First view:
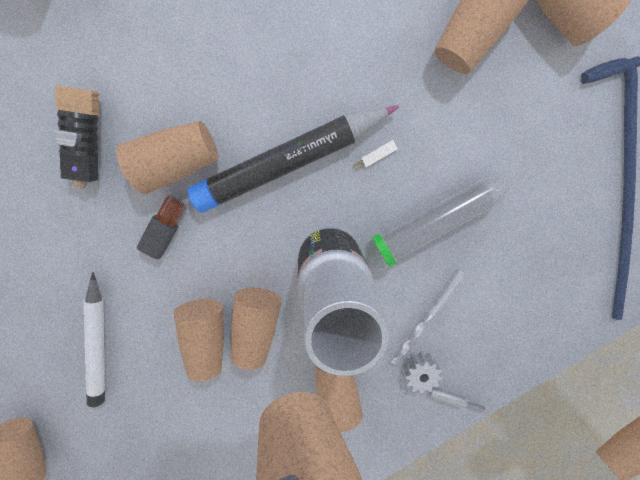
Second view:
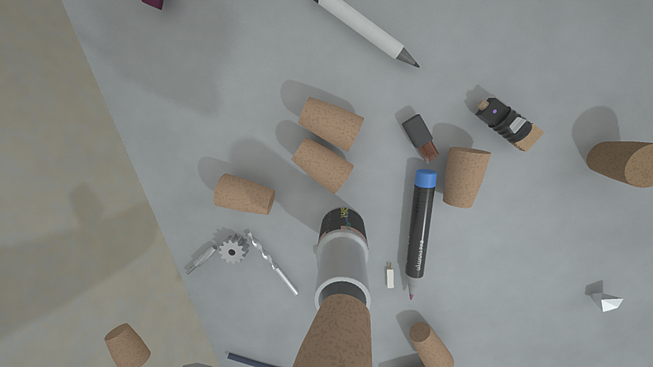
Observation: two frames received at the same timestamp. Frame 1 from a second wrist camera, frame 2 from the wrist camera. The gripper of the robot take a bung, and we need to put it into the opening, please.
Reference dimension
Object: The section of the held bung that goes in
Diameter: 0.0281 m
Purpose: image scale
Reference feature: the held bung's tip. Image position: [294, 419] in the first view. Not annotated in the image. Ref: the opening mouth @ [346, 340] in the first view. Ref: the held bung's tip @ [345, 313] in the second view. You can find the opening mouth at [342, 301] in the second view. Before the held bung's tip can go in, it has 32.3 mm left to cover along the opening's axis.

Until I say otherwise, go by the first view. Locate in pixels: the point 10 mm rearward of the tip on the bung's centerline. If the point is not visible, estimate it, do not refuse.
[300, 447]

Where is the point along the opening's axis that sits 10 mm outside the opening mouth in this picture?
[349, 354]

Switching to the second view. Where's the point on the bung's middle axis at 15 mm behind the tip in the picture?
[338, 344]

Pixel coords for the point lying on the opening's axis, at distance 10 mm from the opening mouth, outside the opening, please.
[342, 314]

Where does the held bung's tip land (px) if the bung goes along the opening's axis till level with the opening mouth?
[344, 269]

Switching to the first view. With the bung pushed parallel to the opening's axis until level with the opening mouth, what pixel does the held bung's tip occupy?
[296, 359]

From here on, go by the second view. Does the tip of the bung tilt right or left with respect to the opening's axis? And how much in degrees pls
10.4 degrees right

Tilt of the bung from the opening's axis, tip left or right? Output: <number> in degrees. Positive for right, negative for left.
10.4

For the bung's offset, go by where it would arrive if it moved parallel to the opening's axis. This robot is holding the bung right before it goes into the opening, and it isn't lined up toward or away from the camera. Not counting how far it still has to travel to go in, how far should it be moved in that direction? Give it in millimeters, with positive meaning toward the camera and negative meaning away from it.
-21.7 mm

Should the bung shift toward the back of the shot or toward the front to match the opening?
Toward the back

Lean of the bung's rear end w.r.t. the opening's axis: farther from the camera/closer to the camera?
Farther

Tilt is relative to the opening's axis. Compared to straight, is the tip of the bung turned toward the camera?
Yes
